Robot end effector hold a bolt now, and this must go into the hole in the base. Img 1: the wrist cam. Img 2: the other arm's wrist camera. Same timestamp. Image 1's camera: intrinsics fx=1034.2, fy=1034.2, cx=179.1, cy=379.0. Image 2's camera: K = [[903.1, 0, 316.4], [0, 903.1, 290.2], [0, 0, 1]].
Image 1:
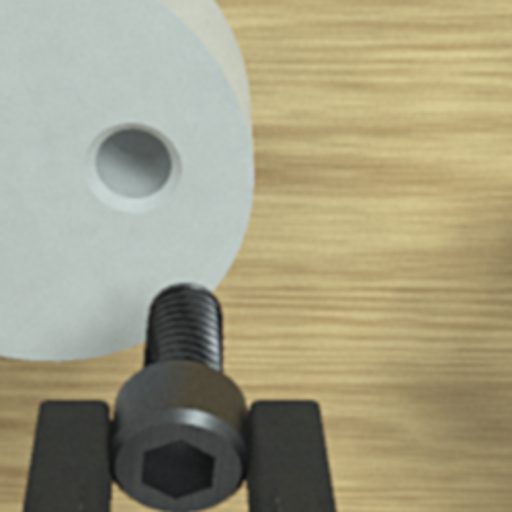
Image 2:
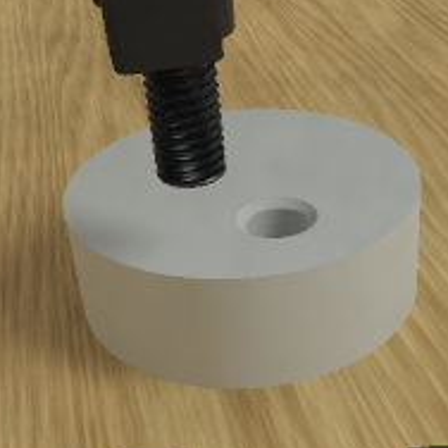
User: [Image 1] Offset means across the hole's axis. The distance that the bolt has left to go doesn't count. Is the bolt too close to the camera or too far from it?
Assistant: Too far
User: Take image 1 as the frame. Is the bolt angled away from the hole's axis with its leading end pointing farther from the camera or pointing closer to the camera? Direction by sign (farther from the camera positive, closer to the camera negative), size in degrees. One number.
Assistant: 0
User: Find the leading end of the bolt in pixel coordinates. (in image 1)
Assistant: [185, 312]
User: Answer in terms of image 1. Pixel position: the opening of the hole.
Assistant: [132, 169]
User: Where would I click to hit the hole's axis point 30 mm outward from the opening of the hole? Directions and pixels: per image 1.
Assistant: [117, 270]
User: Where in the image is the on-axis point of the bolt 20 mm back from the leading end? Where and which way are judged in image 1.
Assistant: [181, 393]
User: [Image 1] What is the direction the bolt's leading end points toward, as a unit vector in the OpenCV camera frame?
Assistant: [0.03, -0.62, 0.78]
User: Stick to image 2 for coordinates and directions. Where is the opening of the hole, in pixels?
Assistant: [276, 216]
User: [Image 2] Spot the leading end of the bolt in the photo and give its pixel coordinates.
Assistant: [192, 172]
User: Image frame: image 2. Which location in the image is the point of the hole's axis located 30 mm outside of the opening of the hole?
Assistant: [267, 64]
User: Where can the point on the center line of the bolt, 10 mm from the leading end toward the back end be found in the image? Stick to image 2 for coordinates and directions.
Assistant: [185, 117]
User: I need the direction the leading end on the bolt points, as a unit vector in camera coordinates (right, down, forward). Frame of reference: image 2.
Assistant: [0.03, 0.82, 0.57]
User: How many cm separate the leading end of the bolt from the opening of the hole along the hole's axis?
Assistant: 1.65 cm
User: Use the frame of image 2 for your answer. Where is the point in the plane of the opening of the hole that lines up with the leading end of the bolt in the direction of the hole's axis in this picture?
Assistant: [202, 255]
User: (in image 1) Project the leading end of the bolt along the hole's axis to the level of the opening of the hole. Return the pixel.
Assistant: [188, 256]
